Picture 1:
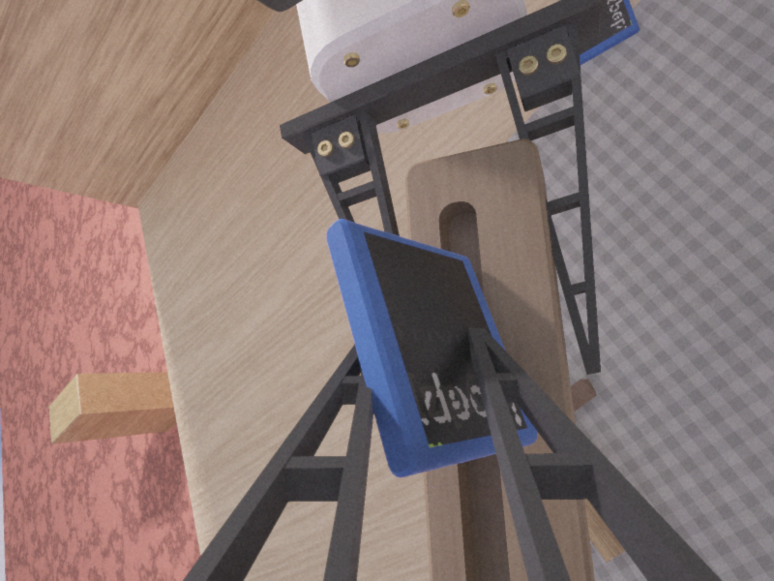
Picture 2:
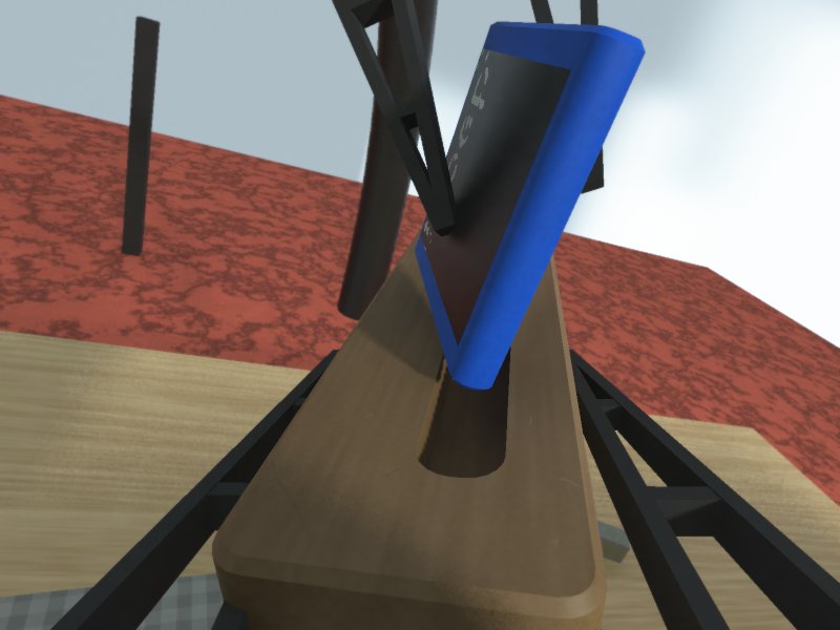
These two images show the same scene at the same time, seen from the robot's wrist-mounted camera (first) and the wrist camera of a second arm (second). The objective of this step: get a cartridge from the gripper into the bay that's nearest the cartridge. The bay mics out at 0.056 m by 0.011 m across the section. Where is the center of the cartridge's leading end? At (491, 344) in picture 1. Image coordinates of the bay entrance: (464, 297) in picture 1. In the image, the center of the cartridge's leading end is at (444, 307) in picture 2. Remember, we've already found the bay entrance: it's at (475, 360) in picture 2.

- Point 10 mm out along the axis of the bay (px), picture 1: (455, 291)
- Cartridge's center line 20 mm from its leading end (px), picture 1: (447, 341)
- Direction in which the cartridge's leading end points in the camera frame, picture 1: [0.66, 0.12, 0.74]
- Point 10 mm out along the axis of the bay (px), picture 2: (476, 303)
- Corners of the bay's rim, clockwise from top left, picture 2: (459, 295), (513, 298), (504, 481), (409, 471)
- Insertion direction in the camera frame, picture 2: [0.02, 0.92, 0.40]
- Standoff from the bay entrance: 3.1 mm
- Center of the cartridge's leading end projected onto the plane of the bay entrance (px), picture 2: (444, 323)
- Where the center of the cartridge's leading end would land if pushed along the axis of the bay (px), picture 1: (494, 345)
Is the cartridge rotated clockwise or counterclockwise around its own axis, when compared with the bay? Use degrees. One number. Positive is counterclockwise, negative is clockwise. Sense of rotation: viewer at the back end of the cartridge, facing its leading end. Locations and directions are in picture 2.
17
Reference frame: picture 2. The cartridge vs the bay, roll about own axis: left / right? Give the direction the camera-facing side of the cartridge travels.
Right
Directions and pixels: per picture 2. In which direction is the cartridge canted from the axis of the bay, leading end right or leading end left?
Left
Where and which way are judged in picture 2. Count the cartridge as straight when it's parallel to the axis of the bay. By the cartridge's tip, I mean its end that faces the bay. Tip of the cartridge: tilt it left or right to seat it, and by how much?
Right by 19°
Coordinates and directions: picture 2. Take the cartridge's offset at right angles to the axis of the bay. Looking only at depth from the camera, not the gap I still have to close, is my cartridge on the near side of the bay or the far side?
It's on the far side.
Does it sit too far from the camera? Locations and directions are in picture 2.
Yes.
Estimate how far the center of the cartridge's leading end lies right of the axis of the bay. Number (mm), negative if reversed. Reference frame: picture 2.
-5.5
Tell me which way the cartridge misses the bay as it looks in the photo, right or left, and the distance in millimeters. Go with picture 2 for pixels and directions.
Left, 5.5 millimeters
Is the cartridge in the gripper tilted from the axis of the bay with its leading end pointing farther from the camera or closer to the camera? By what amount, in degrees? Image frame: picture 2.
2° farther
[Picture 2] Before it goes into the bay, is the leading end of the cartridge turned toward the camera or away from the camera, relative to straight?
away
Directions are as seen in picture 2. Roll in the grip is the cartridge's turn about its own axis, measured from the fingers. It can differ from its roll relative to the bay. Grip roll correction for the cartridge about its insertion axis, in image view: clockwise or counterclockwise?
clockwise
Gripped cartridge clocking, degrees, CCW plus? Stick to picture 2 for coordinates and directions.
+20°
